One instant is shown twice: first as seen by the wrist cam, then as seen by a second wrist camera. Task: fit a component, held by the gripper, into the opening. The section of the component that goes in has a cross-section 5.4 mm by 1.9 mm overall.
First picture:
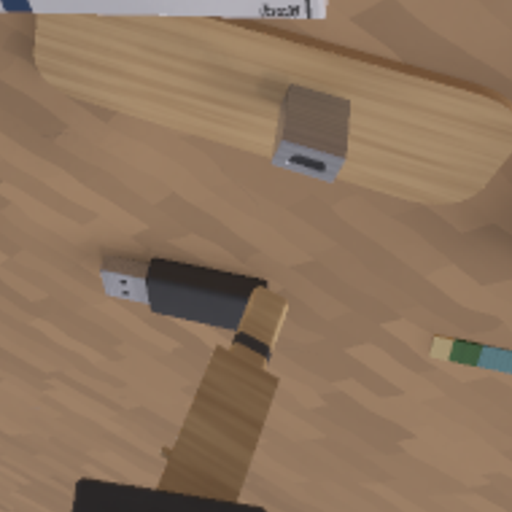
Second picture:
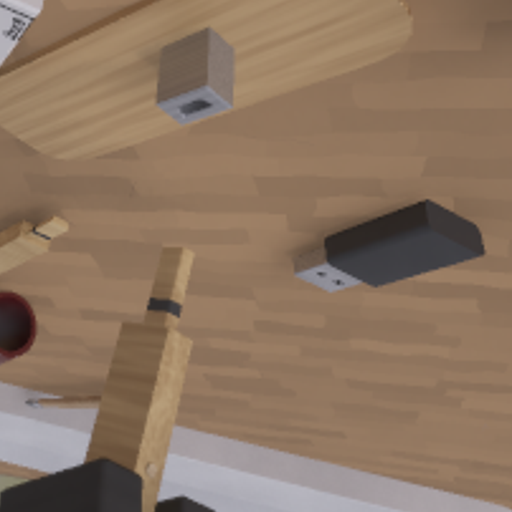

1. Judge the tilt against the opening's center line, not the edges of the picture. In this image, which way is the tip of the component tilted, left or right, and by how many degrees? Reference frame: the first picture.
Right, 11.1 degrees
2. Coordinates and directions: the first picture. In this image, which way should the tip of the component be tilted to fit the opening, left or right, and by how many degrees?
Left, 11.1 degrees
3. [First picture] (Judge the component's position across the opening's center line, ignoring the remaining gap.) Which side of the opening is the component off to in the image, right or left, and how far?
Left, 2.7 mm
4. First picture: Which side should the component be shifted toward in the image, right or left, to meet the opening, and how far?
Right, 2.7 mm
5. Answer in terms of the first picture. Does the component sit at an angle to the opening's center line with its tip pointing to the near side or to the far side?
far side
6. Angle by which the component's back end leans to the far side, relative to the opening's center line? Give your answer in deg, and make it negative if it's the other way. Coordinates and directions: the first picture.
-3.5
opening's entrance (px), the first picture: [307, 163]
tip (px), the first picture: [272, 295]
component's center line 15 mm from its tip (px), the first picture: [236, 389]
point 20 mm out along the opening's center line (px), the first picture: [294, 273]
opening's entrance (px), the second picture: [193, 108]
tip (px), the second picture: [177, 249]
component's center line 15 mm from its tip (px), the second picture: [151, 353]
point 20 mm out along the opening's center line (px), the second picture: [187, 218]
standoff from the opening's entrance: 0.0238 m
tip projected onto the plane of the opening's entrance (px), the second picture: [186, 115]
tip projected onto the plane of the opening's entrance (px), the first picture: [290, 162]
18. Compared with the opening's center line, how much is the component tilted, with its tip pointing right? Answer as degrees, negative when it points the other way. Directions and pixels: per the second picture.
9.7
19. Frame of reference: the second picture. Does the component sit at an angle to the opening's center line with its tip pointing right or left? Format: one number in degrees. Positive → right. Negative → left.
9.7
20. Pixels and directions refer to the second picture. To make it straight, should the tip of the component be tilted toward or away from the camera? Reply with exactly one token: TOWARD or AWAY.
AWAY
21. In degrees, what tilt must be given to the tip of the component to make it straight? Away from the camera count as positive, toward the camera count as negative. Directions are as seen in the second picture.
+6.5°
